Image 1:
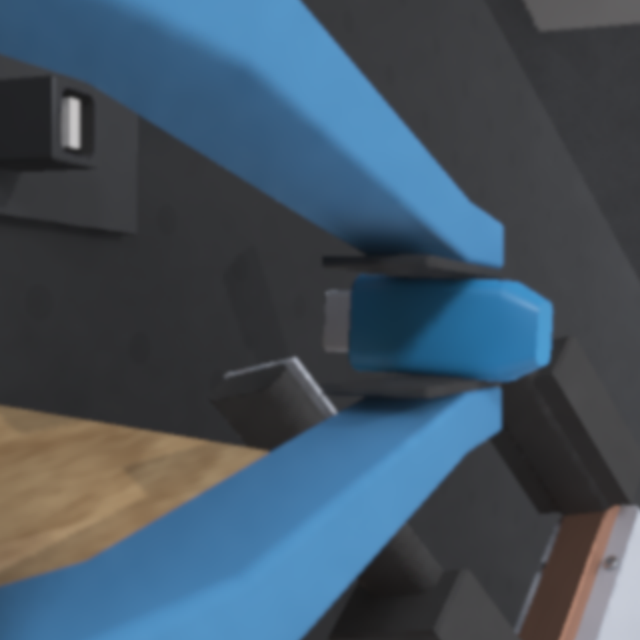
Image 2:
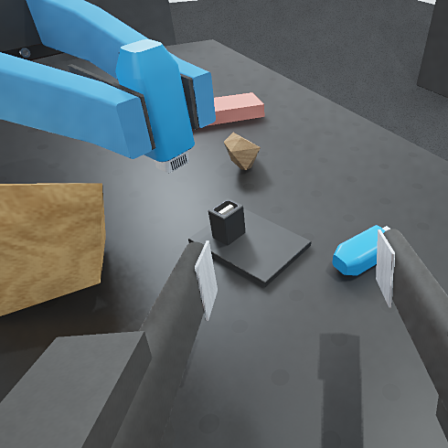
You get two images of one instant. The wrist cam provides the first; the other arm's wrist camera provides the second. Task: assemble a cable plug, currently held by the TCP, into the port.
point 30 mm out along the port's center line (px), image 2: (218, 154)
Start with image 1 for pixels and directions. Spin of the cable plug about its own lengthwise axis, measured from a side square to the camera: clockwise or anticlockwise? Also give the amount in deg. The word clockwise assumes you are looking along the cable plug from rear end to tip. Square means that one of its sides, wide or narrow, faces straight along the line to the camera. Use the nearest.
anticlockwise, 1°
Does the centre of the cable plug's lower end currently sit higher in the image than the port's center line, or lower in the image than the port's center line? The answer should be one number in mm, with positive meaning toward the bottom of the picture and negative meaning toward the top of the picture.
+36
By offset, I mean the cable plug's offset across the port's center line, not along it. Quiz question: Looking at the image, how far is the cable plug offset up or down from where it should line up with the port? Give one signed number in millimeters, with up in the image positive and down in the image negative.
-36 mm
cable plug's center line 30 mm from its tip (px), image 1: (491, 330)
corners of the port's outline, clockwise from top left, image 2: (212, 209), (227, 200), (239, 205), (223, 215)
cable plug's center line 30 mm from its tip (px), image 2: (150, 79)
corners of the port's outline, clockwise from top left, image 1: (61, 85), (94, 96), (93, 158), (61, 150)
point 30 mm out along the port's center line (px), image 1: (221, 114)
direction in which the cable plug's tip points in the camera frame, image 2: [-0.02, 0.68, 0.73]
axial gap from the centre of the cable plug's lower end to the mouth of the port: 45 mm
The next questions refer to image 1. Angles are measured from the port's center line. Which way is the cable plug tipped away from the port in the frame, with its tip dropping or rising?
rising
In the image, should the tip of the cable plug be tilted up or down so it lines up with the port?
down
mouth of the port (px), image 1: (77, 123)
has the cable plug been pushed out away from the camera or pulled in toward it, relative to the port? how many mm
pushed out away from the camera, 9 mm
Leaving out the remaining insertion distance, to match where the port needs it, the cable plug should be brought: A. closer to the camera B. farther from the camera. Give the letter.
A
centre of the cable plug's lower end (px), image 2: (173, 164)
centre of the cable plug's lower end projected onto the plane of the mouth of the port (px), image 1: (126, 318)
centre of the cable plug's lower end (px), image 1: (333, 320)
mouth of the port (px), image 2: (225, 207)
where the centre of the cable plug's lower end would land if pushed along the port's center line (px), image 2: (193, 254)
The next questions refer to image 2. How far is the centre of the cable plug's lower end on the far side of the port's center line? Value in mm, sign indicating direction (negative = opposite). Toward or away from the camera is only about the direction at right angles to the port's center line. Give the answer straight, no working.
-32
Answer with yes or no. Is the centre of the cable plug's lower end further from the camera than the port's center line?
no
